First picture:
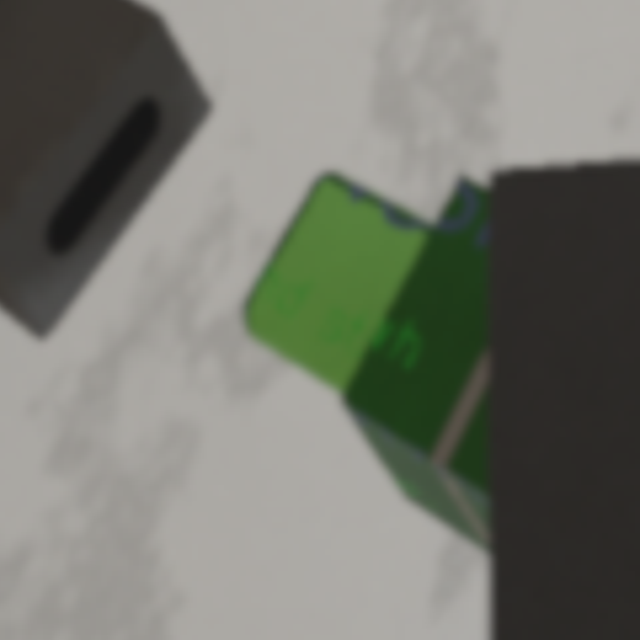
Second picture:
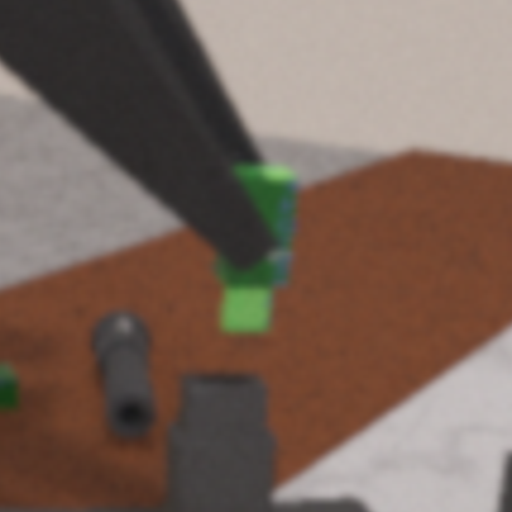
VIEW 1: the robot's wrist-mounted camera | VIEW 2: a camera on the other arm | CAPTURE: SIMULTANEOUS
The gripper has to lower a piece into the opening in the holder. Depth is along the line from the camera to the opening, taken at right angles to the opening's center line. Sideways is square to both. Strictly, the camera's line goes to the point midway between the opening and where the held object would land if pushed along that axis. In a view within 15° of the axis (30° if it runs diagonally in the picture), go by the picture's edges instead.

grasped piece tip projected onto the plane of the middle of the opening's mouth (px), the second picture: x=242, y=384
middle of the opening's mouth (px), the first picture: x=105, y=175
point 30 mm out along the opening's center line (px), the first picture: x=549, y=474
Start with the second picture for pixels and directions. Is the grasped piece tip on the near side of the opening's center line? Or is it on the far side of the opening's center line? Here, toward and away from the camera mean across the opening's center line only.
near side
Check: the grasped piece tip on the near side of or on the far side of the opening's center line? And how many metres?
near side, 0.0020 m
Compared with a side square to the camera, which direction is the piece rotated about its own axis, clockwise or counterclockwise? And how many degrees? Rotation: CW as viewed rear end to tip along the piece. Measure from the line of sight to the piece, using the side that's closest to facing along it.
Hard to tell from this view: probably between 21.0° clockwise and 24.0° counterclockwise. A closer look or another angle would help.
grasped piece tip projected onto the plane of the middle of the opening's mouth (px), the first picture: x=158, y=164
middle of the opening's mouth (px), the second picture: x=223, y=379
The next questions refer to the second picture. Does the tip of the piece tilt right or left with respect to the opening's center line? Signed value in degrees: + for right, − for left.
-2.4
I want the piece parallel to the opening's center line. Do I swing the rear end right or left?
left
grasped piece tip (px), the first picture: x=290, y=249
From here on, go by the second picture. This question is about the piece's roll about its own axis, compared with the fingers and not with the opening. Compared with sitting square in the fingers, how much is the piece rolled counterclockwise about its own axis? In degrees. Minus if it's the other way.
29.3
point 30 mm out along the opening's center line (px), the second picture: x=231, y=221
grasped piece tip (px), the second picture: x=245, y=330
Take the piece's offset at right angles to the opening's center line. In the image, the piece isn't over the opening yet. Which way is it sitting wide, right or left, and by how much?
Right, 3.4 mm
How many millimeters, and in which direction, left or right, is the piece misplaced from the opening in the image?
3.4 mm, right
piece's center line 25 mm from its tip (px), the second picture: x=258, y=196
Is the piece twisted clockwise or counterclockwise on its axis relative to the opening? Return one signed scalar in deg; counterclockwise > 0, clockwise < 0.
3.1
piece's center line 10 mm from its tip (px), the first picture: x=442, y=338
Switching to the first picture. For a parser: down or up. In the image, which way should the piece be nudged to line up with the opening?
down
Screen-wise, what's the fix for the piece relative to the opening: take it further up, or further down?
Take it further down on the screen.
